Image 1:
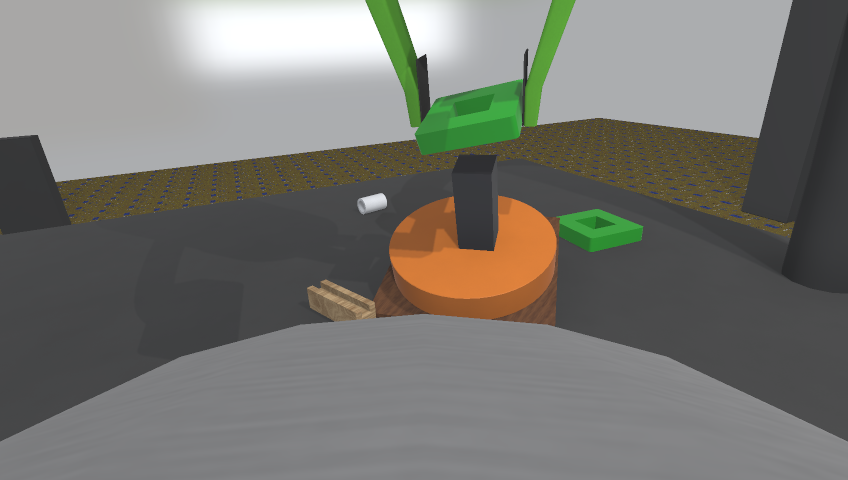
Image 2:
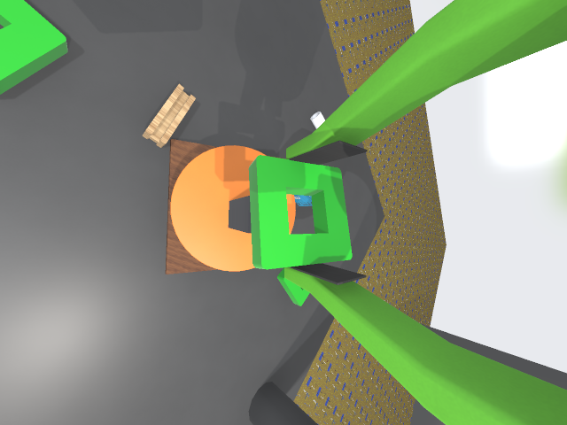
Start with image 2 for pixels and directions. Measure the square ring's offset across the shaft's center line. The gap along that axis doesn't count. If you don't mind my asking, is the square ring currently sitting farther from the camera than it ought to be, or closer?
farther

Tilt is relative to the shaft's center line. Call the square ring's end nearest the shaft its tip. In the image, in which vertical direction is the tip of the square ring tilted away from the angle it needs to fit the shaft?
Down

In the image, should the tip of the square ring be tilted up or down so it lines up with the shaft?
up
